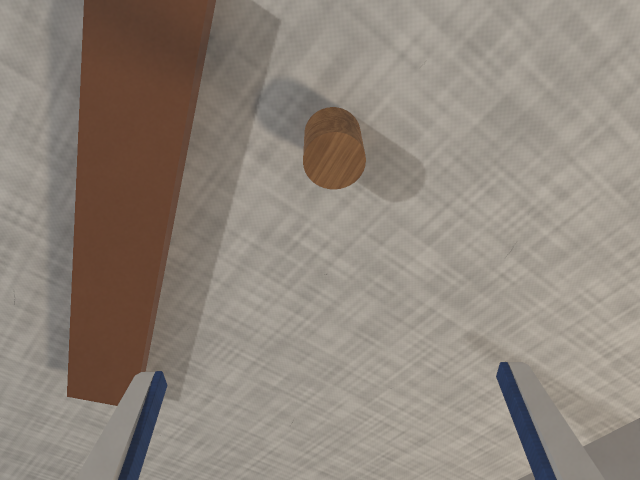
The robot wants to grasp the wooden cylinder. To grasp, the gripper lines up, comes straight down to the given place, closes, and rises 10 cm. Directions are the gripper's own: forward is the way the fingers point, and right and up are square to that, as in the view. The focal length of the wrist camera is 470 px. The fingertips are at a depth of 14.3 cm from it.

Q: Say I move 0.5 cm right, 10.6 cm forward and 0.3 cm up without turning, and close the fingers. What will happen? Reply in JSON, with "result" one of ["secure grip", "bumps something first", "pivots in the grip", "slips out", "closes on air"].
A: {"result": "closes on air"}
